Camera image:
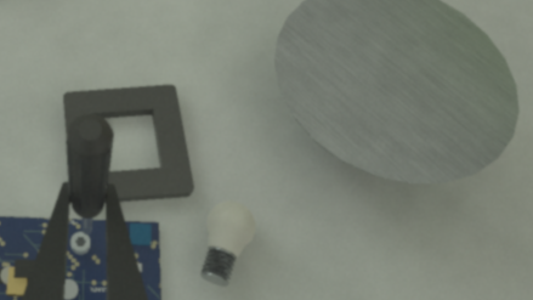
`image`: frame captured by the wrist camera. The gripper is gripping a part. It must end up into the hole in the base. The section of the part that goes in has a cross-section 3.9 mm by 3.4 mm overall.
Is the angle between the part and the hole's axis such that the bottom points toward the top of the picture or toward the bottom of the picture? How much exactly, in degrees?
Up, 1.3 degrees
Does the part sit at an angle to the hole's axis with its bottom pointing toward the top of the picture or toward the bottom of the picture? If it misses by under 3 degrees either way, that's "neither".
neither
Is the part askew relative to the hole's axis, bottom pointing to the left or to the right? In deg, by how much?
0.0 degrees
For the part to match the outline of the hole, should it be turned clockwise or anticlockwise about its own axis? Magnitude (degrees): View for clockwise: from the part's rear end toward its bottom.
Can't tell exactly from this view: probably between 34.0 degrees clockwise and 4.0 degrees clockwise. I'd look again from closer, or from another side.
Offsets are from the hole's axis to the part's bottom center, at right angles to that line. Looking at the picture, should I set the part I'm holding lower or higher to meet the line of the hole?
higher
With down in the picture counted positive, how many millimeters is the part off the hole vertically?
3.4 mm
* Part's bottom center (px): (86, 230)
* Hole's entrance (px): (80, 241)
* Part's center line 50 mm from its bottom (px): (88, 188)
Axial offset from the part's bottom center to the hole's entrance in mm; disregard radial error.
Unclear from nearly end-on: roughly 7 to 34 mm. A look from the side would settle it.
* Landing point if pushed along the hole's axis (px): (86, 249)
